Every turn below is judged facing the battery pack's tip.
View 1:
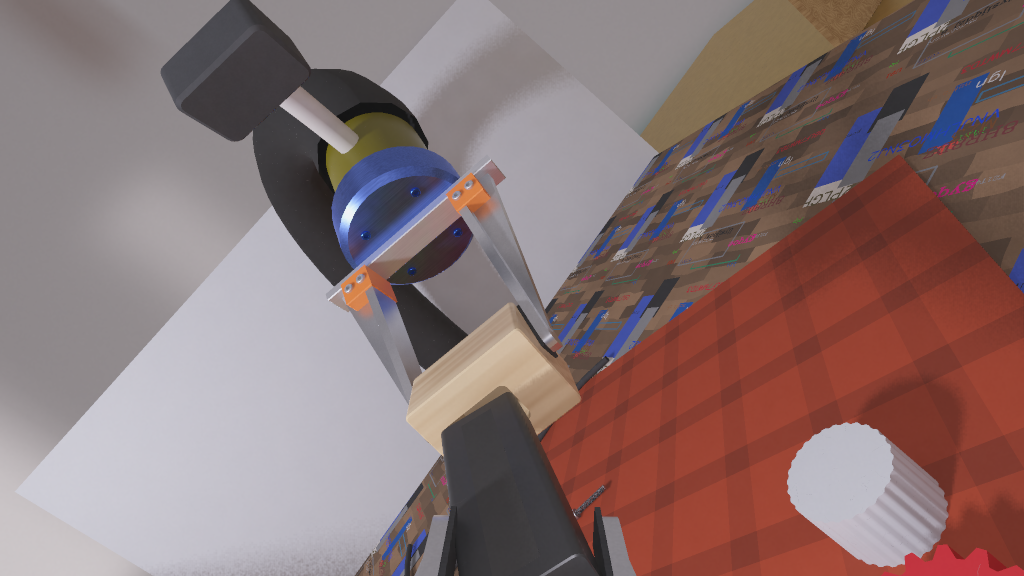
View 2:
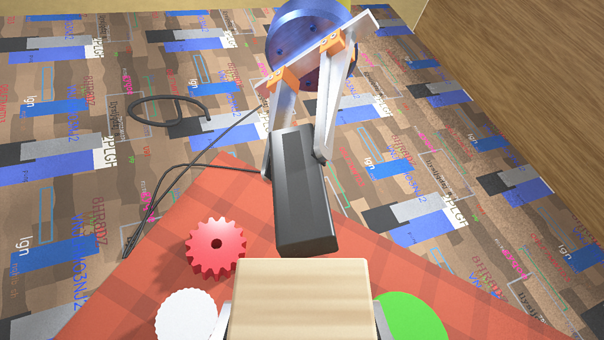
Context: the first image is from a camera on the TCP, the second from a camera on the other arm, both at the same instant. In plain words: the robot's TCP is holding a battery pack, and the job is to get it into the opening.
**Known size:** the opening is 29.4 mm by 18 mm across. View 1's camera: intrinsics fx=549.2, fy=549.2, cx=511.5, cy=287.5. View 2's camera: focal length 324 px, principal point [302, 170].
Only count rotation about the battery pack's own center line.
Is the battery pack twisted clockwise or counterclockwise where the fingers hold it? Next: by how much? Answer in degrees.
clockwise, 29°

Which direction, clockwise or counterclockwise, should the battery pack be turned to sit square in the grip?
counterclockwise
